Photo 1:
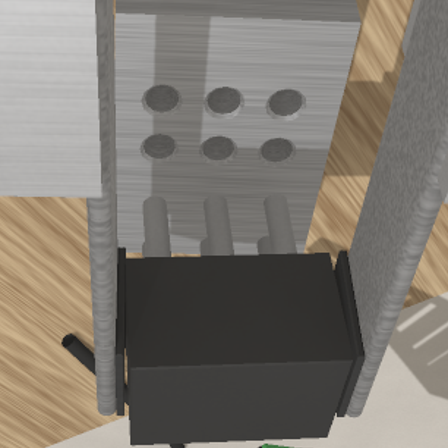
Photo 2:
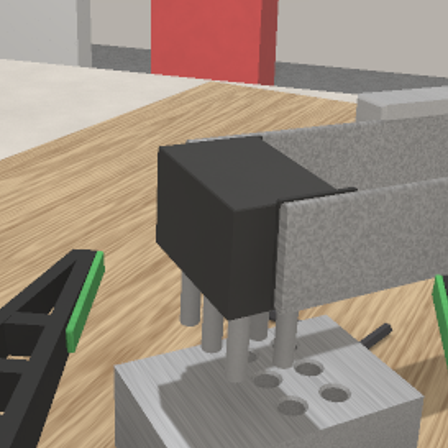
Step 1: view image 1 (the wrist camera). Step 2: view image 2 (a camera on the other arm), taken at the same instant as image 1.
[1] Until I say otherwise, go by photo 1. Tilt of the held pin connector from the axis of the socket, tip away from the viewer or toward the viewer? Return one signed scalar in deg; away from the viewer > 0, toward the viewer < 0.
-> 0

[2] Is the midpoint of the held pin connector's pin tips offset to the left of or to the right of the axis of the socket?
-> left

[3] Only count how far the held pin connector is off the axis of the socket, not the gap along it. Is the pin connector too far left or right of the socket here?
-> left

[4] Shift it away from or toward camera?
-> Toward

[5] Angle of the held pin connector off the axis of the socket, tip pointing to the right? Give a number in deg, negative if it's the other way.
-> -3

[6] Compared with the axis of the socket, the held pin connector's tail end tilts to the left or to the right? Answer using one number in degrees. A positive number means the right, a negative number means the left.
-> 3

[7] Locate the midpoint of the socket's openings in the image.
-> (221, 127)

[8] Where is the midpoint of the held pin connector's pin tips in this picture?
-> (212, 224)

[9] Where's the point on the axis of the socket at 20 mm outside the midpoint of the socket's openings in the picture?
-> (226, 200)

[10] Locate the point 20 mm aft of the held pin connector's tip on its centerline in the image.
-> (222, 301)

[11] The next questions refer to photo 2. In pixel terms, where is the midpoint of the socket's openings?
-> (288, 373)

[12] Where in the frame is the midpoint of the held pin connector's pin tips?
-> (234, 341)

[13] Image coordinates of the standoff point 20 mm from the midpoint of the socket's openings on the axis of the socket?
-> (292, 300)

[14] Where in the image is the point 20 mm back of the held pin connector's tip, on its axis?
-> (240, 265)

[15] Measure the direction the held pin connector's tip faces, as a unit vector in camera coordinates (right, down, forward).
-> [-0.09, 0.92, 0.38]

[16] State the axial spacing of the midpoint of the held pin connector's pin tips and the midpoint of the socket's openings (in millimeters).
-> 12.2

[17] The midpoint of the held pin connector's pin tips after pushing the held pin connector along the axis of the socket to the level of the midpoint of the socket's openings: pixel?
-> (232, 385)

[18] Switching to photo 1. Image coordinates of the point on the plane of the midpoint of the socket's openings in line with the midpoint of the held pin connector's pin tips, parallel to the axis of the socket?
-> (210, 182)

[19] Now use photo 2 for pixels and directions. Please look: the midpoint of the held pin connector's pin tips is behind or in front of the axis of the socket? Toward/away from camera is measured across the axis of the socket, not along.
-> in front

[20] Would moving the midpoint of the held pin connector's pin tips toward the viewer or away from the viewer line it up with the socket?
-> away
